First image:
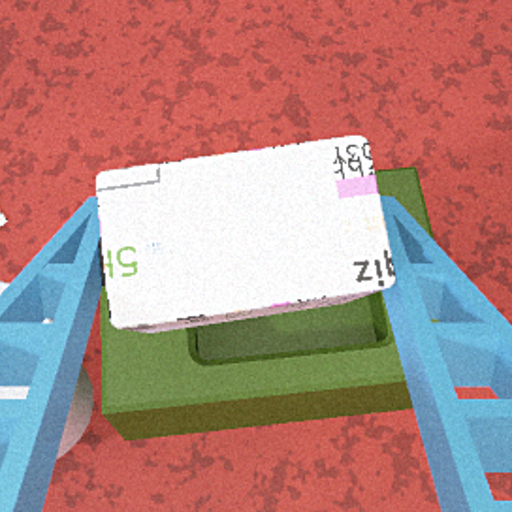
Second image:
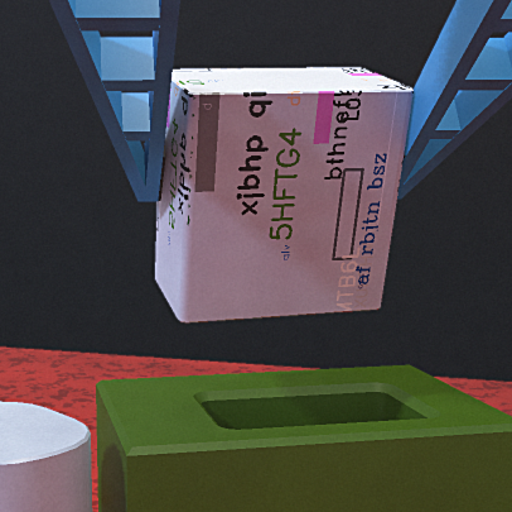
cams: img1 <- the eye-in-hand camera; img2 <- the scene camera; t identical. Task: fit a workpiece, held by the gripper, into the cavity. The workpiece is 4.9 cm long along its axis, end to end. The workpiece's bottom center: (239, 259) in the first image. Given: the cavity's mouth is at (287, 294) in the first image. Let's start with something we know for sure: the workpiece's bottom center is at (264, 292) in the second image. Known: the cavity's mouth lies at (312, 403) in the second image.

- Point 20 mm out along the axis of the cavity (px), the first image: (291, 267)
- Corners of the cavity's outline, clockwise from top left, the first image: (188, 252), (370, 234), (391, 338), (196, 359)
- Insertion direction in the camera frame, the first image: [0.00, 0.50, 0.87]
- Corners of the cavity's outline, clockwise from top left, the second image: (198, 393), (383, 383), (436, 415), (227, 427)
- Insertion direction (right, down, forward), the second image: [0.01, 0.98, 0.19]
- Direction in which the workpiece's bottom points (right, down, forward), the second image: [-0.03, 0.90, 0.44]
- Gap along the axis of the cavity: 27.6 mm
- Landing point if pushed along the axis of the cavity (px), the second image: (262, 406)
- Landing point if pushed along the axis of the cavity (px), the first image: (240, 297)
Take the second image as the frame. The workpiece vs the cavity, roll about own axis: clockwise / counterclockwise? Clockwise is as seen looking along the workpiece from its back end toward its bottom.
Counterclockwise
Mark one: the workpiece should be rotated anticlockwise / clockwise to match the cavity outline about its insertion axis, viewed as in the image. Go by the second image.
clockwise
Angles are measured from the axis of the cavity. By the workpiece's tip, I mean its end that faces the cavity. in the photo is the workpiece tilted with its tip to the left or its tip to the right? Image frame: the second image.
left
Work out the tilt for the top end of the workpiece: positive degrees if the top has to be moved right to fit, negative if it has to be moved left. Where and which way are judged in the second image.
-4°
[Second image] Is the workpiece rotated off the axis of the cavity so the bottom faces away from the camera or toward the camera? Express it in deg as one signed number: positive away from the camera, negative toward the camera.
14
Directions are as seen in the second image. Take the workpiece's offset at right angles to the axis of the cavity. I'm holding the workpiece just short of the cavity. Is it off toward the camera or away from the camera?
It's off toward the camera.
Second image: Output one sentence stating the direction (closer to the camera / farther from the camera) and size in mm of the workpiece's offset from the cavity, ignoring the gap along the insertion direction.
The workpiece is 3.7 mm closer to the camera.
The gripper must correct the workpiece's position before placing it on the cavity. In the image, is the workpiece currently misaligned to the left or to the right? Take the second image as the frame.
To the left
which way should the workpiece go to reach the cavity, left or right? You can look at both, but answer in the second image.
right
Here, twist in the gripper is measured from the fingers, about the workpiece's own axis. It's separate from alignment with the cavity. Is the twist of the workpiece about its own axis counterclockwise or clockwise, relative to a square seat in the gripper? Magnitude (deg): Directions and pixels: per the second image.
Counterclockwise, 9 degrees
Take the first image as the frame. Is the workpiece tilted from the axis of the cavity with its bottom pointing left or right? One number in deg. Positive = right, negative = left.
-2
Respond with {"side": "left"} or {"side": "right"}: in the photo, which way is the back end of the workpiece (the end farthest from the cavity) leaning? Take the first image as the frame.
{"side": "right"}
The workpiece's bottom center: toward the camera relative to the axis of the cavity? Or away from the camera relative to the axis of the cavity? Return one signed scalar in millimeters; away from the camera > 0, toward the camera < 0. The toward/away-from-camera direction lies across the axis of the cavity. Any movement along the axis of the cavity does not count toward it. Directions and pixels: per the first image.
-2.0
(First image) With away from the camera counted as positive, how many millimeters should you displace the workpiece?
2.0 mm
